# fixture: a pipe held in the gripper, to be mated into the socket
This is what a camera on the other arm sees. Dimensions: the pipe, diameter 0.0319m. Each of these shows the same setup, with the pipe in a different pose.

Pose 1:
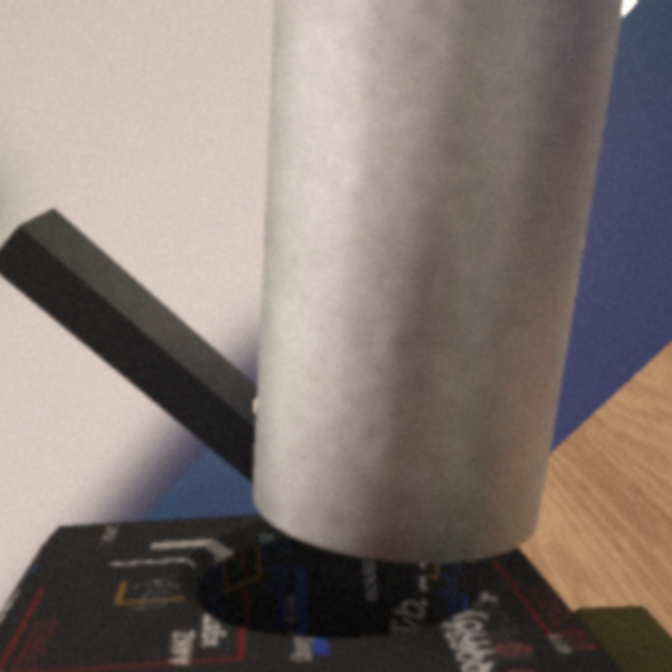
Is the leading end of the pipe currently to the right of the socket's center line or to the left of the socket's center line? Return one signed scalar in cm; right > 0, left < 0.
+0.66

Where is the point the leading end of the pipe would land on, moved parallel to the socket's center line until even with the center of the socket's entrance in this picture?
(395,565)

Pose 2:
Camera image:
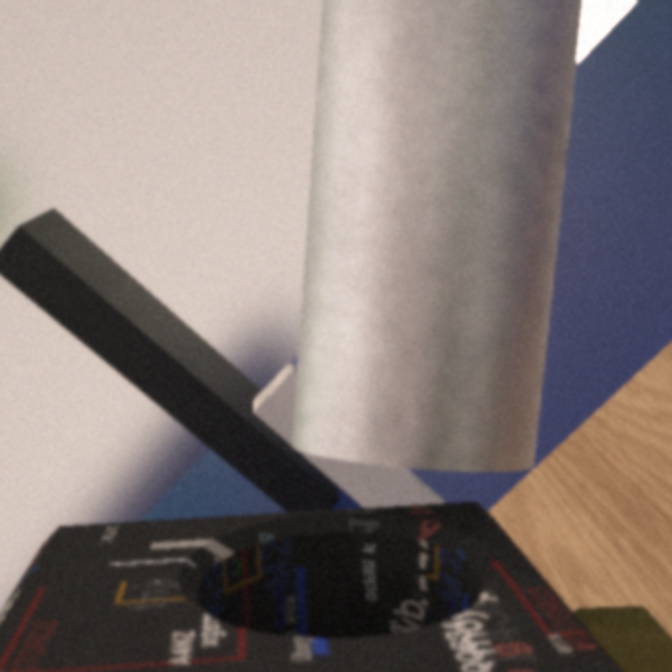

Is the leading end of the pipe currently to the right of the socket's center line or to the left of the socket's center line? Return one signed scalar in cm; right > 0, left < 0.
+0.93

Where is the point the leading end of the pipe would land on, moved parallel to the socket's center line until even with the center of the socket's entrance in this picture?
(411,512)
